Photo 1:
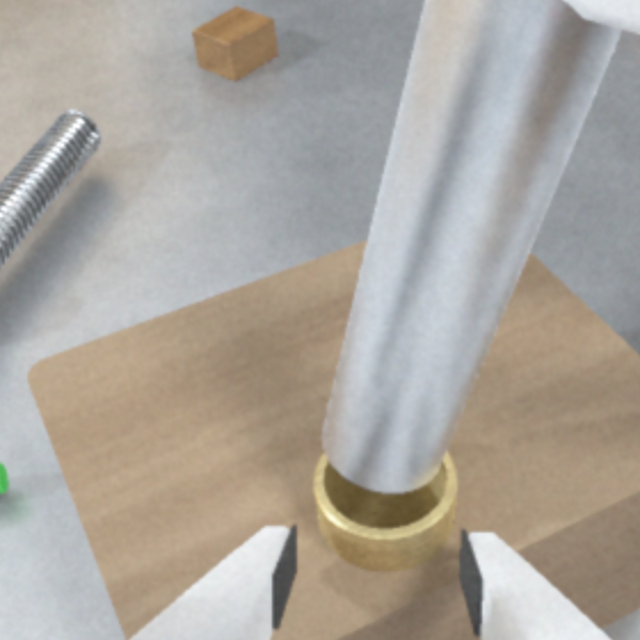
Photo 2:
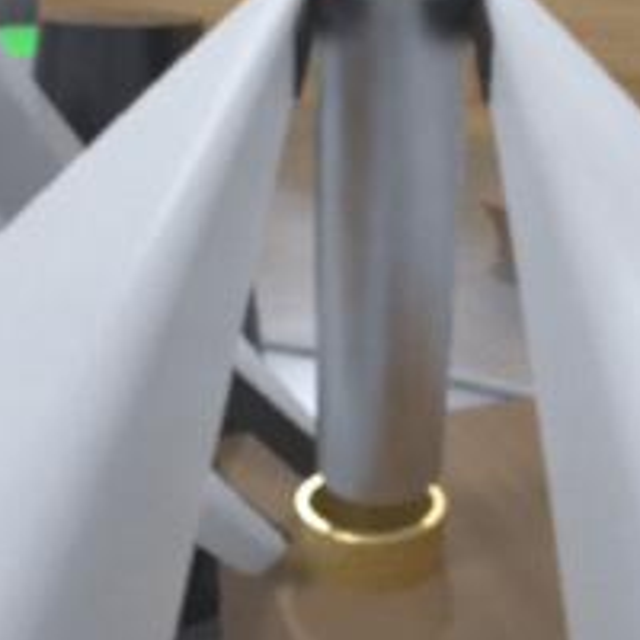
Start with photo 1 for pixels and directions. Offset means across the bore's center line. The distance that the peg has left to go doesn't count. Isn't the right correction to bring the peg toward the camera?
Yes

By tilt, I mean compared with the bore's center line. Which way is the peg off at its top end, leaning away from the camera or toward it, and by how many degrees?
Away from the camera, 3°

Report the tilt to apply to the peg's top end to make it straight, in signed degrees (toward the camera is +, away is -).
+3°

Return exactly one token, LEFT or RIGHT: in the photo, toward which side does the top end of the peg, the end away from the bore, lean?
RIGHT
